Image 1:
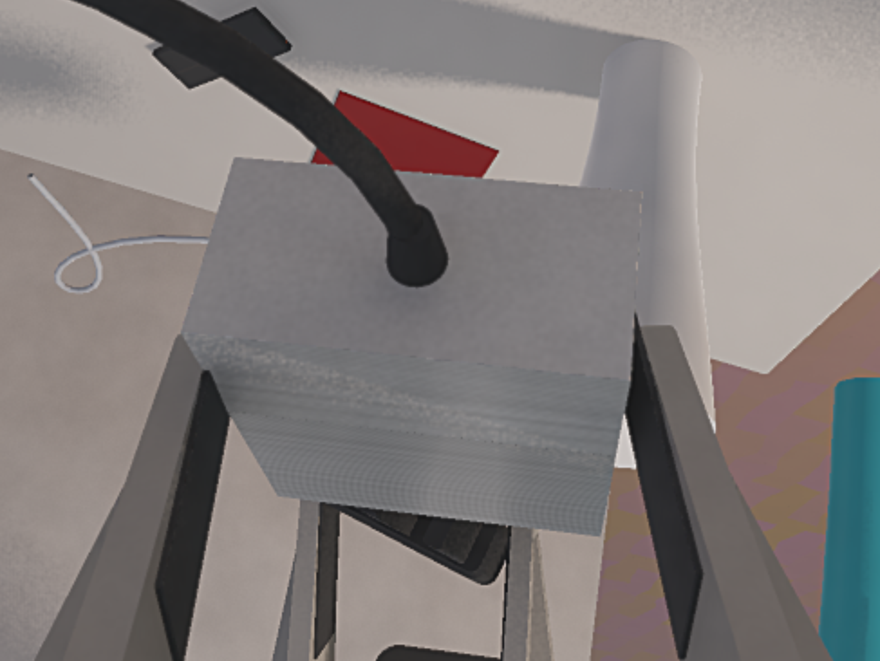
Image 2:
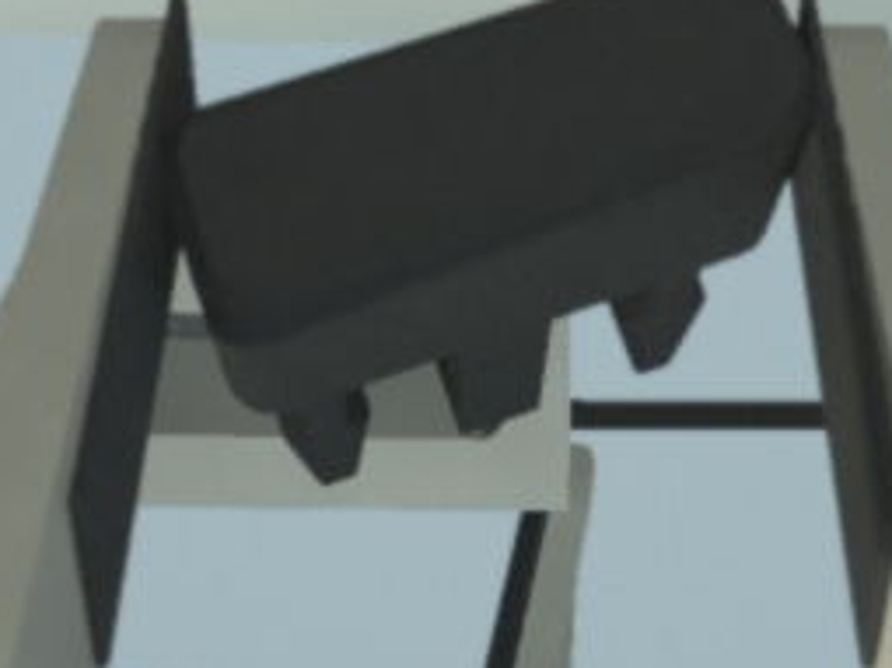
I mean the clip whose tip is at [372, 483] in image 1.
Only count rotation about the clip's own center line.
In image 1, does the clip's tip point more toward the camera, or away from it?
Toward

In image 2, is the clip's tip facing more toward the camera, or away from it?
Away

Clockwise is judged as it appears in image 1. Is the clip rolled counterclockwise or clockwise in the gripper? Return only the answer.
Clockwise

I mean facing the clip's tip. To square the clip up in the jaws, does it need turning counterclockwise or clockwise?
Counterclockwise
